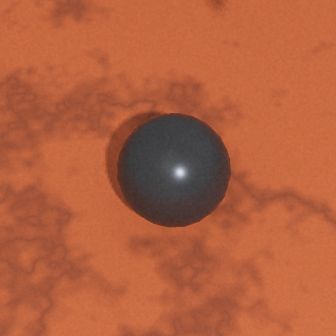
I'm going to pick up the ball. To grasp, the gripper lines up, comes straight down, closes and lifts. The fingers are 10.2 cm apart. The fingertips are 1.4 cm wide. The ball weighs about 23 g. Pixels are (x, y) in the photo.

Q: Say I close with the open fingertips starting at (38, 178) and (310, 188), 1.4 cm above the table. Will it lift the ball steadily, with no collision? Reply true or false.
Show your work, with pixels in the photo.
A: Way in: clear.
The fingers overlap it by 2.8 cm from their tips.
Width at the pads: 4.1 cm
Once gripped, the pads press on it head-on.
Weight: about 23 g
Center of mass: (173, 170), 0.2 cm horizontally from the middle of where it's gripped
The pads can hold that.
Answer: true
